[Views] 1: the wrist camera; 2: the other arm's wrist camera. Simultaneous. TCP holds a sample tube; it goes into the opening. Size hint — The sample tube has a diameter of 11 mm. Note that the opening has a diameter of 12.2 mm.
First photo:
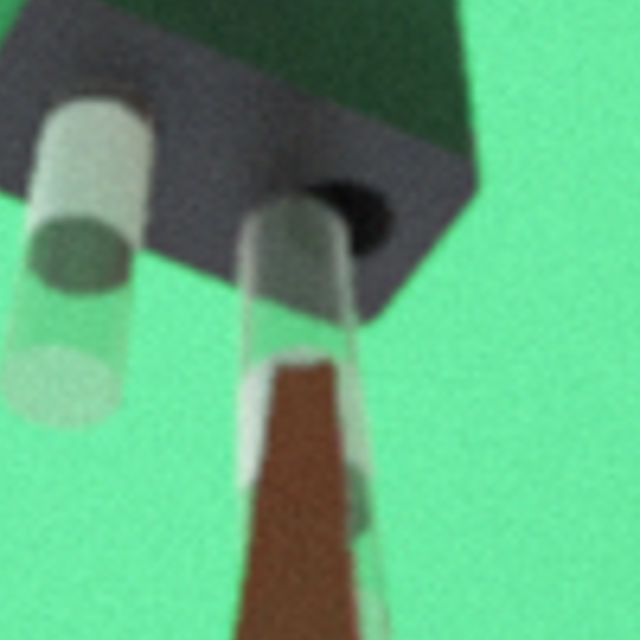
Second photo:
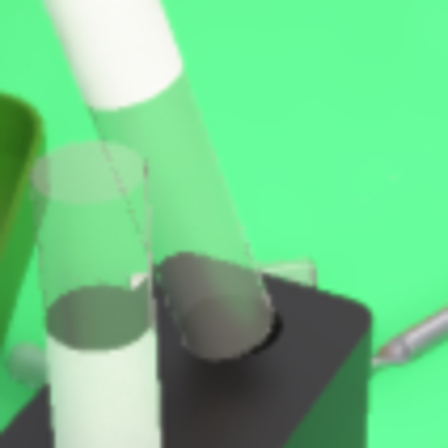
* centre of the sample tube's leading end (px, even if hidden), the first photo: (292, 238)
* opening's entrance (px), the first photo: (339, 222)
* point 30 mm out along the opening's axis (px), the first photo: (342, 429)
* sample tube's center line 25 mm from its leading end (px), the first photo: (299, 351)
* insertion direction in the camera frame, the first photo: [0.00, -0.51, 0.86]
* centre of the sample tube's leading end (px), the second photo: (230, 331)
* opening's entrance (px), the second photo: (231, 325)
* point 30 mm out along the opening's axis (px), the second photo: (229, 105)
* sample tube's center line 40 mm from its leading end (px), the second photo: (113, 31)
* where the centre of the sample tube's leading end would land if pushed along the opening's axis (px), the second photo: (230, 351)
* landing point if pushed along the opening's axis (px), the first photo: (293, 220)
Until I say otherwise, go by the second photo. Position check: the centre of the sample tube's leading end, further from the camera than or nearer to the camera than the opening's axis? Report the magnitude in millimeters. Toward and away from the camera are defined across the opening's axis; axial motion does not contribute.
nearer, 5.1 mm
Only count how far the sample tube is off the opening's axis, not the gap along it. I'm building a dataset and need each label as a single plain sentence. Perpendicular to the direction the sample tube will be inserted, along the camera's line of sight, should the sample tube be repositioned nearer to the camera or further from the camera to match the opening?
It should be repositioned further from the camera.
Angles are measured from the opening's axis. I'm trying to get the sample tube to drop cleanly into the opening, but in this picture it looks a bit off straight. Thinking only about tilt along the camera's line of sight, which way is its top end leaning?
Away from the camera
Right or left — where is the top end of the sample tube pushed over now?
It is pushed over to the left.
